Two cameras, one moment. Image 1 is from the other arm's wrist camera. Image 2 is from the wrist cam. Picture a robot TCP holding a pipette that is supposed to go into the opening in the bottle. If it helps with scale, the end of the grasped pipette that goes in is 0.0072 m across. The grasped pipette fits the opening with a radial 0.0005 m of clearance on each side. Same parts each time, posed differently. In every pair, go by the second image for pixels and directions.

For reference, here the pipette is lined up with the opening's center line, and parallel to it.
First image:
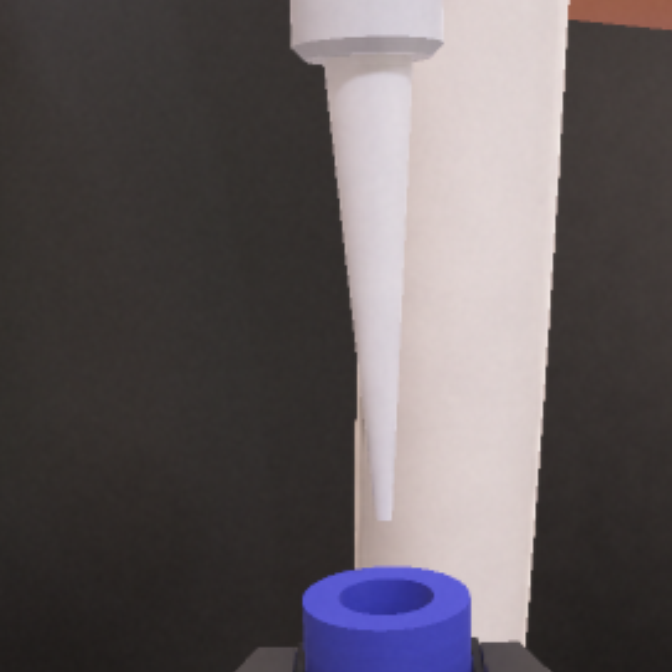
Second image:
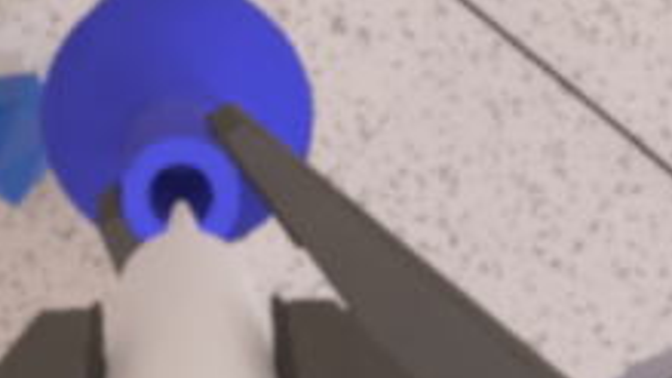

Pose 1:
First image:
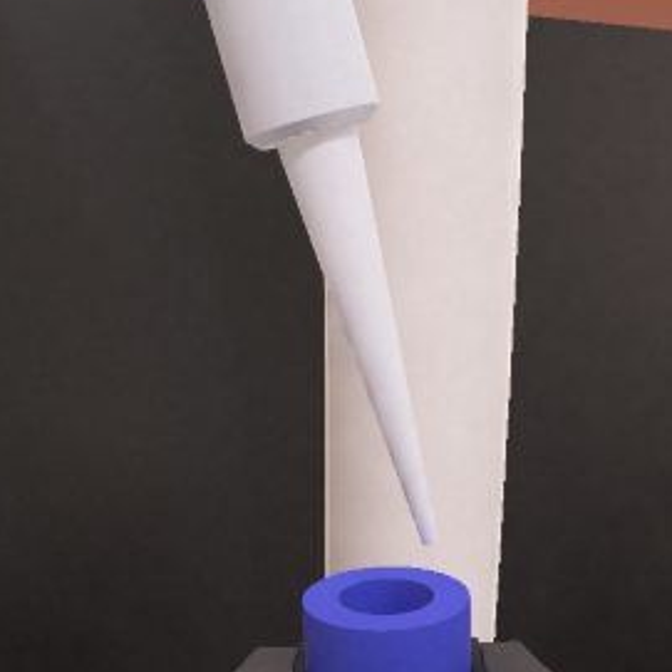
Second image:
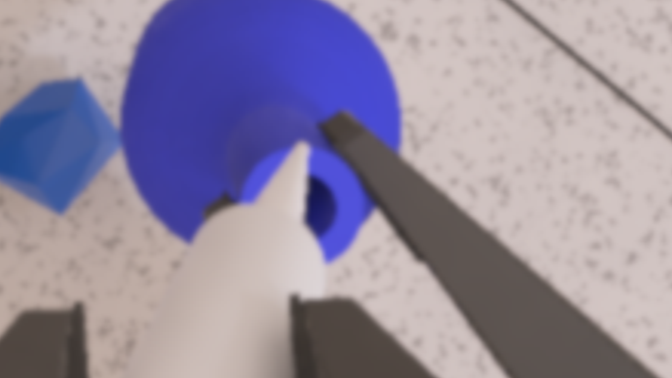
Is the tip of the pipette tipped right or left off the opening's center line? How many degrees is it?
right, 12°
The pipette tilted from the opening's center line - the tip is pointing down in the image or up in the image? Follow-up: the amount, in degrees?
up, 7°
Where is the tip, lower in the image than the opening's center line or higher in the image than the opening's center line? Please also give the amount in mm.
higher, 7 mm

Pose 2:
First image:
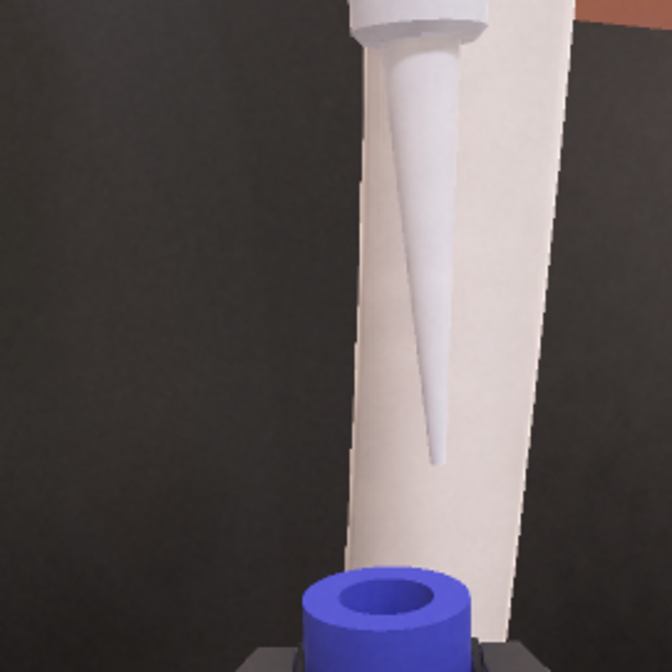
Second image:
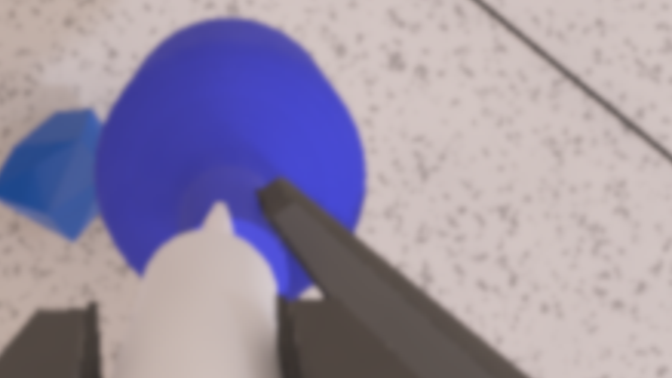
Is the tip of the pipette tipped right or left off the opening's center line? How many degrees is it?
right, 1°
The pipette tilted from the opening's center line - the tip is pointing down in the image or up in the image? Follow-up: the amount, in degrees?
0°
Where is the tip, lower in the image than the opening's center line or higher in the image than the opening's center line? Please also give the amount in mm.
higher, 10 mm
